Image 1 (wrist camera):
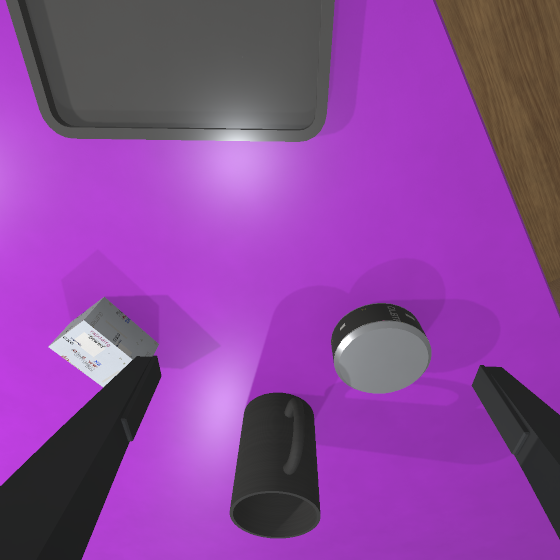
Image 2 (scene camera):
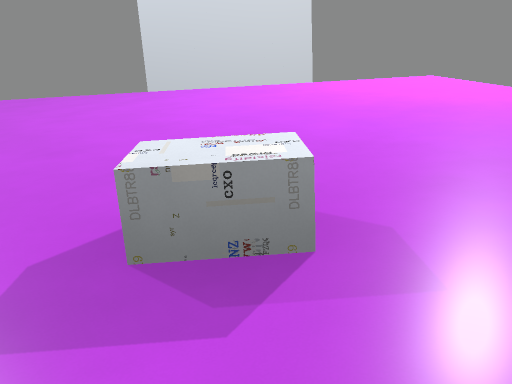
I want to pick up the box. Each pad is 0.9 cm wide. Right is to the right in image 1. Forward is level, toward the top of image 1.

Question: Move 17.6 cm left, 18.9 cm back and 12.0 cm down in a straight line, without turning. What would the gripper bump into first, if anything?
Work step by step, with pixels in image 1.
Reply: Path of the gripper's tip: [315, 370] to [104, 421]
Height above the table: 18.0 cm to 6.0 cm
Nothing is in the way.
Answer: Nothing
